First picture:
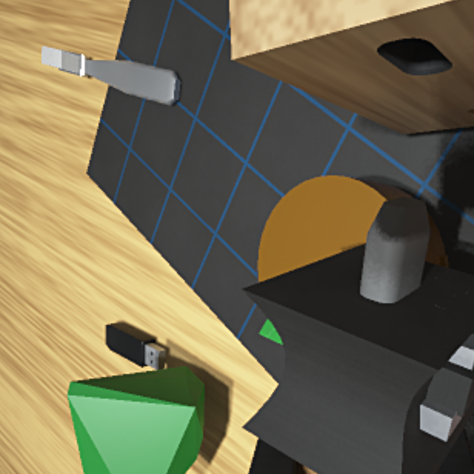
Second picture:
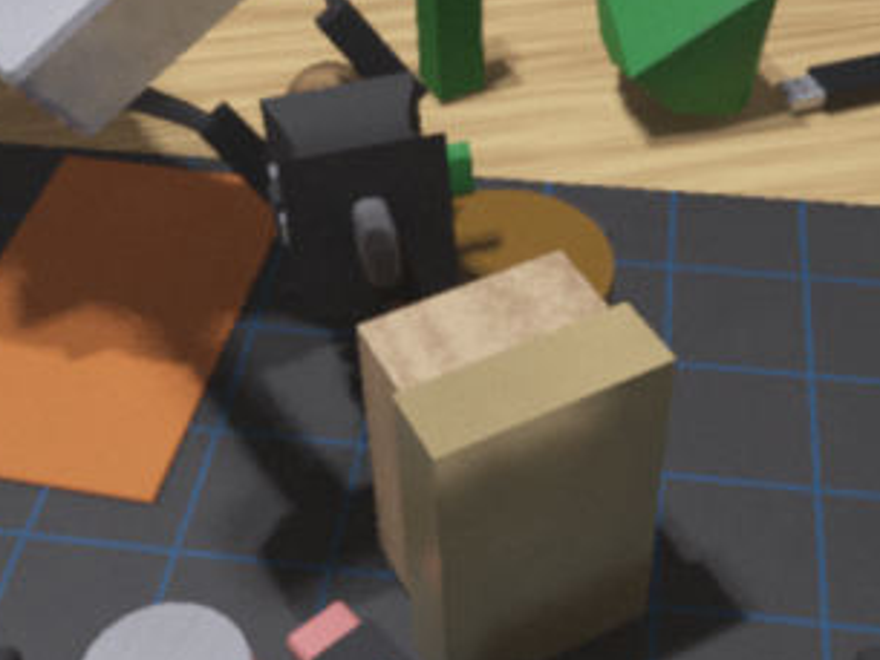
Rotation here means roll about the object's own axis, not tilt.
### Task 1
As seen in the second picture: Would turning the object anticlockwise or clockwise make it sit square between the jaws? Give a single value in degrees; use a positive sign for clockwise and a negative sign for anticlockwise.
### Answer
-32
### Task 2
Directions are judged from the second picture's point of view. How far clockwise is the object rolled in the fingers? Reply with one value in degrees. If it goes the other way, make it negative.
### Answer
+32
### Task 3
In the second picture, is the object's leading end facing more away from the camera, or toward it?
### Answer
toward
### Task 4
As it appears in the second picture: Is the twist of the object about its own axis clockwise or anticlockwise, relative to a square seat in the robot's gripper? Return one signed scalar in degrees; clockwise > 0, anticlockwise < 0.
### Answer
+32
